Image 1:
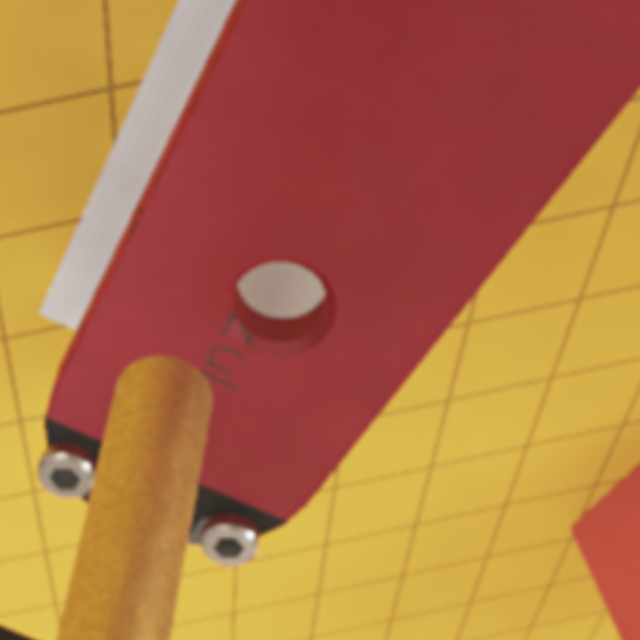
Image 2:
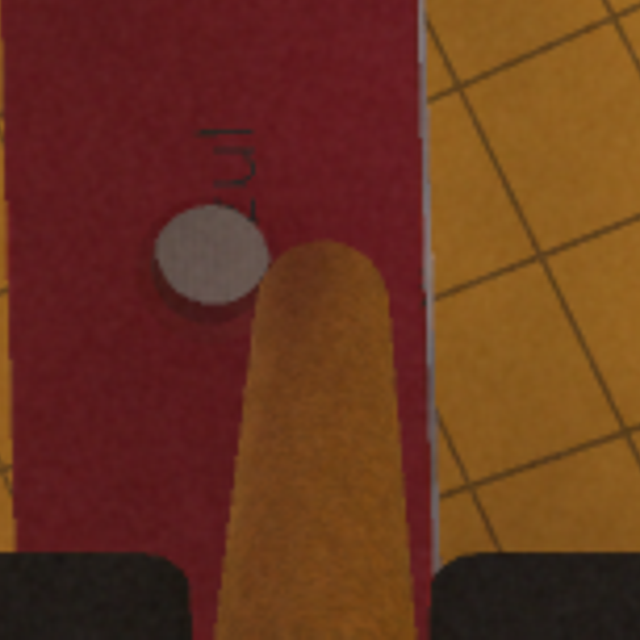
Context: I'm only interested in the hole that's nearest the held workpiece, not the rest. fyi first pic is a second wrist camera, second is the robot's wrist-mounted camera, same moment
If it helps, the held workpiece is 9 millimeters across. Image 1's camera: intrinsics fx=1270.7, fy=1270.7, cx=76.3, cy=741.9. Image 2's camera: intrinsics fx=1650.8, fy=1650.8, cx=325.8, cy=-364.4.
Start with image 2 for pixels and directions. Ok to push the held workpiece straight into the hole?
Not yet. Move the held workpiece 8.3 mm left and 4.1 mm away from the camera. Then slide it straight in.
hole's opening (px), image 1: (278, 309)
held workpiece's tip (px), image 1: (164, 396)
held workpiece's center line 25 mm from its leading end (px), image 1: (122, 598)
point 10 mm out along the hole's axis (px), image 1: (269, 374)
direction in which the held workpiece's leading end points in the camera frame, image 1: [0.18, -0.81, 0.56]
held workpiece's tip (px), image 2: (322, 307)
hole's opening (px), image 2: (209, 270)
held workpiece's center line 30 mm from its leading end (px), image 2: (317, 548)
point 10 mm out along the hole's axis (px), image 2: (199, 324)
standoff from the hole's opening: 15.3 mm
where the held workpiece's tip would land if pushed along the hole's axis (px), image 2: (323, 227)
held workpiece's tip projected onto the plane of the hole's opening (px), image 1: (185, 296)
